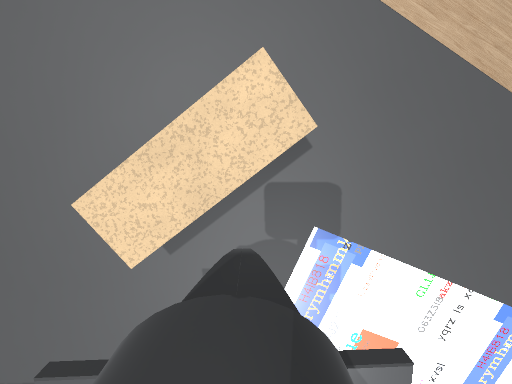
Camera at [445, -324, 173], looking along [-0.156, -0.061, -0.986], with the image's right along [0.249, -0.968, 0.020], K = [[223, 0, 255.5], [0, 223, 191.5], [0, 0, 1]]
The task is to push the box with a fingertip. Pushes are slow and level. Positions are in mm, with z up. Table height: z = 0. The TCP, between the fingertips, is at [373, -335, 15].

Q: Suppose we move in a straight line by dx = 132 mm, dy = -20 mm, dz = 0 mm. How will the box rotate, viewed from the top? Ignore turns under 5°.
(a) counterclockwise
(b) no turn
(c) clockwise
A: a
